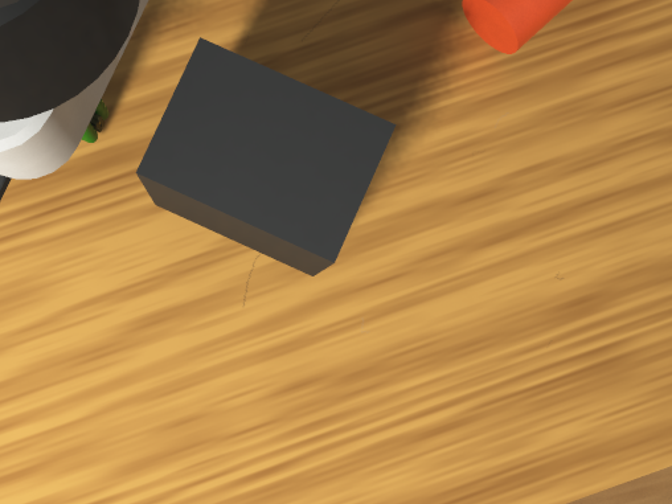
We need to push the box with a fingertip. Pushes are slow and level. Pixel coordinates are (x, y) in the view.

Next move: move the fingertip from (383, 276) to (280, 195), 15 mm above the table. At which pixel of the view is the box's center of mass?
(262, 169)

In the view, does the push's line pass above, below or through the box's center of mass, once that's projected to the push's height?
Through it

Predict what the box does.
It slides along with almost no turn.
